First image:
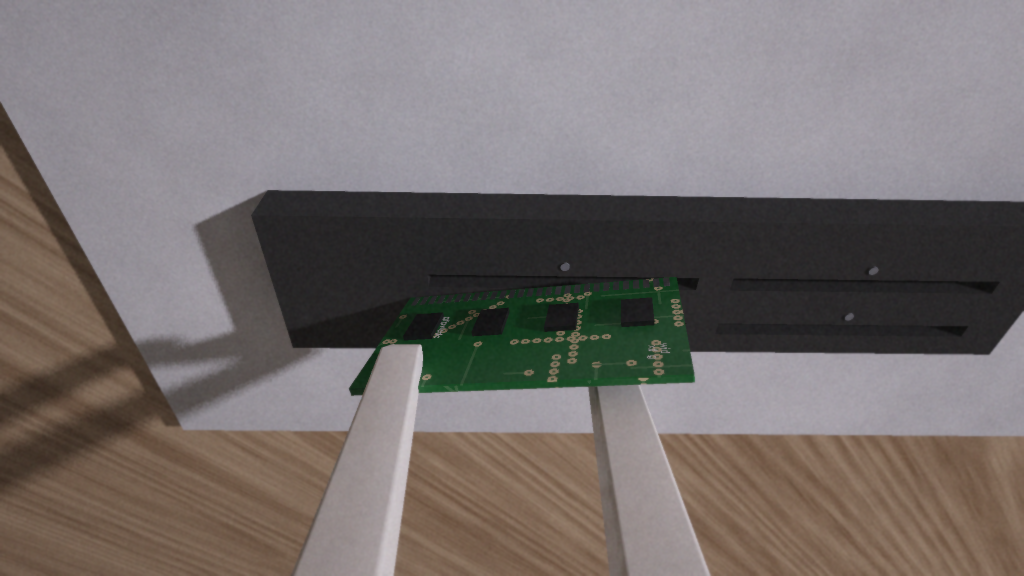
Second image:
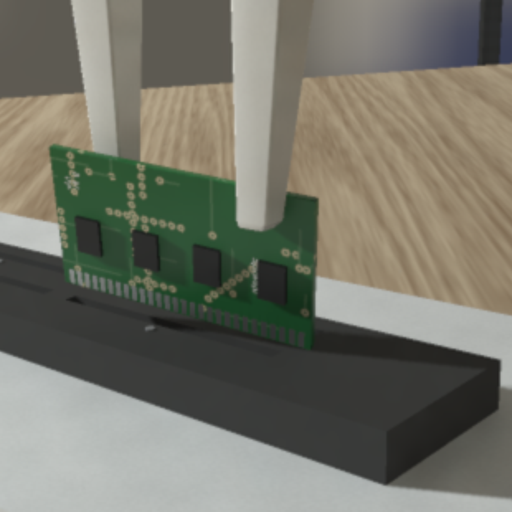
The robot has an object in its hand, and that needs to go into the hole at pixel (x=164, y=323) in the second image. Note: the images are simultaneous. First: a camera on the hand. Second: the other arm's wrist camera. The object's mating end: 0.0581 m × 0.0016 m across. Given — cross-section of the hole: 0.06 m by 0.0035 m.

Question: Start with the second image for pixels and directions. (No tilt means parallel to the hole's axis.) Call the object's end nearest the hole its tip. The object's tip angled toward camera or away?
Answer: away
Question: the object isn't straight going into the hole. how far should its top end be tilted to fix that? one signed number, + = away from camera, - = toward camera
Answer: +15°
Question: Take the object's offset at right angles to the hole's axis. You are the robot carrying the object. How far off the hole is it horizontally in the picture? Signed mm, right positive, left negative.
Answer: +3.8 mm
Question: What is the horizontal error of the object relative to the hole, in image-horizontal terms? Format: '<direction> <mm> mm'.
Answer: right 3.8 mm
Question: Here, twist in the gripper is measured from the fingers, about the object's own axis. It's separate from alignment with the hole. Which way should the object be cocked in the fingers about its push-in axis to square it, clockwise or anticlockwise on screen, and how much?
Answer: clockwise, 11°
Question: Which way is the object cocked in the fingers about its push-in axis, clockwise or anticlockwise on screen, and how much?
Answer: anticlockwise, 11°
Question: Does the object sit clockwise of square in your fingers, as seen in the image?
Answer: No
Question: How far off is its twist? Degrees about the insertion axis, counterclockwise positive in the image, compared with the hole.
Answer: +12
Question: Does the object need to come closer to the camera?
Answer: No.
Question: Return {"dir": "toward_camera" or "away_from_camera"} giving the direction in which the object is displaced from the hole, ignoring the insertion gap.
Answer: {"dir": "toward_camera"}
